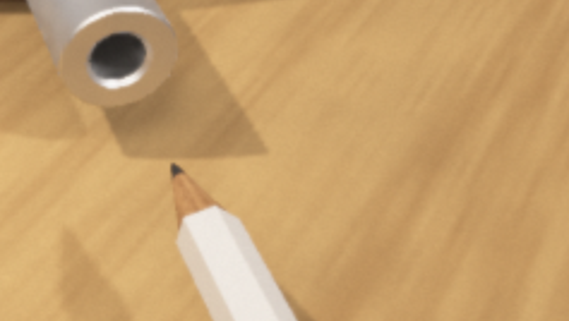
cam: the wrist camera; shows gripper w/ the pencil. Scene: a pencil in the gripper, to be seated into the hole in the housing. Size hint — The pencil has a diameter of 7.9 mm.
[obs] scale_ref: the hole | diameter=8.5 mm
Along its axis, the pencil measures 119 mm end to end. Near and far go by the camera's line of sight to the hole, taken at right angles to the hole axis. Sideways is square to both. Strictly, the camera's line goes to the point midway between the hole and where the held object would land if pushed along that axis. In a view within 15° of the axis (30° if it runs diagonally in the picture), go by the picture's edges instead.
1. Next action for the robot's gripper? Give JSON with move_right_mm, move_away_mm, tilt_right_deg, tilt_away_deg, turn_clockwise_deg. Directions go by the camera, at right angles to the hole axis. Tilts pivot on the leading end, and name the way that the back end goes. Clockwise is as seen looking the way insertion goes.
{"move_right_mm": 0.1, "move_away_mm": -0.2, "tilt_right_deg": 0, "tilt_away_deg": 0, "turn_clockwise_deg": 0}
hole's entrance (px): [119, 59]
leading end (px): [173, 165]
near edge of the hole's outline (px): [108, 39]

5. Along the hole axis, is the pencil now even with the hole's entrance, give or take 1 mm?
no
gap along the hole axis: 27 mm
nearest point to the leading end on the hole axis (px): [173, 164]
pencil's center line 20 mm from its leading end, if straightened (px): [224, 264]
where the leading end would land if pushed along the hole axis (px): [118, 60]
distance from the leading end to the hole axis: 0 mm
